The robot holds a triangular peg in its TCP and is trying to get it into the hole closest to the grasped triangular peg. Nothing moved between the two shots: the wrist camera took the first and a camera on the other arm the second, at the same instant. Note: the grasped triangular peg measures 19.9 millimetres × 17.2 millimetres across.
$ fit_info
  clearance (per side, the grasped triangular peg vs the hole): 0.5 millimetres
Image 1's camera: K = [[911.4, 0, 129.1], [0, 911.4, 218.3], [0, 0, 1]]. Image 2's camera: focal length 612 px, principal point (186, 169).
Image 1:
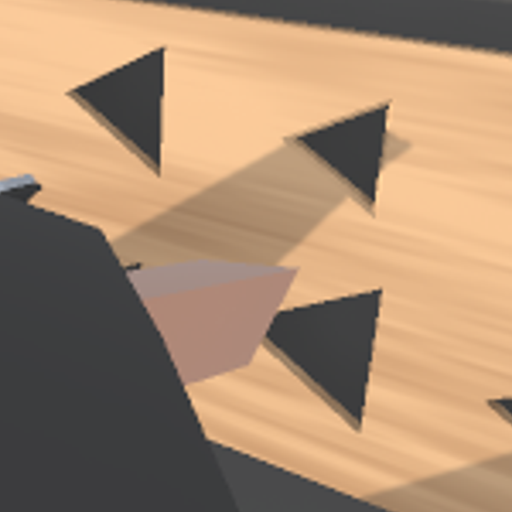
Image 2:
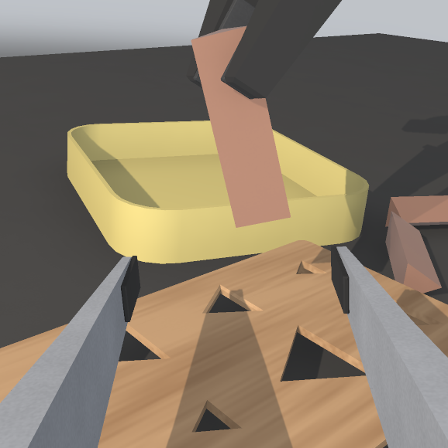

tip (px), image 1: (248, 297)
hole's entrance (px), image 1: (348, 153)
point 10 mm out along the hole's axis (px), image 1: (330, 168)
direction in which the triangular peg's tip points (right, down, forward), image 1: [0.67, -0.07, 0.74]
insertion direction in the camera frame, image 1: [0.53, -0.34, 0.77]
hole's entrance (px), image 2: (228, 302)
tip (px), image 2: (262, 216)
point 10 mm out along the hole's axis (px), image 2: (230, 280)
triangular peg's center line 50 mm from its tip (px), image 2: (232, 84)
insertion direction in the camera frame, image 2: [-0.07, 0.95, 0.32]
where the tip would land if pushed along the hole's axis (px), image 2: (251, 317)
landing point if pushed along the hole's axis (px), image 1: (338, 212)
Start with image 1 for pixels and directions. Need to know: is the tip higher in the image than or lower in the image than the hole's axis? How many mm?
lower, 13 mm
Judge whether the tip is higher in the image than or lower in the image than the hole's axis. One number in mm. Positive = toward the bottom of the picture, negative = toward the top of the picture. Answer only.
+13
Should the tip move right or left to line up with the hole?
right
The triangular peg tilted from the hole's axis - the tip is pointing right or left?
right
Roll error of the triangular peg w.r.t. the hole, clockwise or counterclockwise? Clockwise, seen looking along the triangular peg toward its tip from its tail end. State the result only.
clockwise
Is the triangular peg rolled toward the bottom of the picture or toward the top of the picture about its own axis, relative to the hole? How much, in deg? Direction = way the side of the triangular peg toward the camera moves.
down, 16 deg
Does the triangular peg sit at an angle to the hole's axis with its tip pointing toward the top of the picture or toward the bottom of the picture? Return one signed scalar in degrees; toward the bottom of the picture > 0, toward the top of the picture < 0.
+14
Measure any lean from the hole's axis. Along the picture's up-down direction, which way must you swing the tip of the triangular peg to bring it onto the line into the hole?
Upward
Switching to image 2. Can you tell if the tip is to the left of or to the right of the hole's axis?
right
